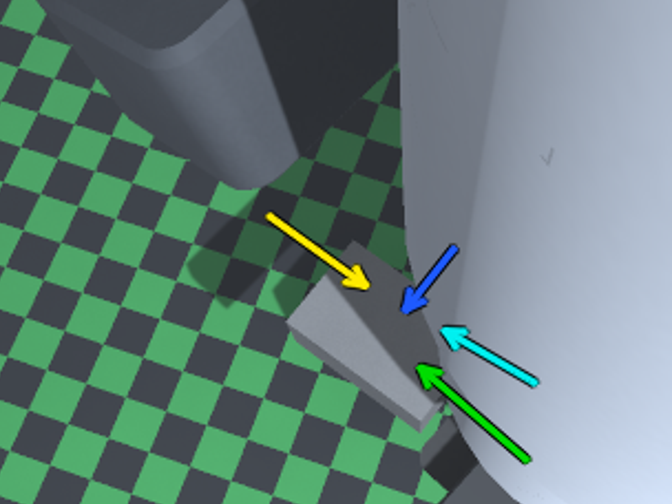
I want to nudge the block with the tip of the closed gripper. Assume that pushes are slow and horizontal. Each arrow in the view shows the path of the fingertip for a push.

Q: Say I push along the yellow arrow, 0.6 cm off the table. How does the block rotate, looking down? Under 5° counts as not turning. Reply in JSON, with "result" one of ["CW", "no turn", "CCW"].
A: {"result": "CW"}
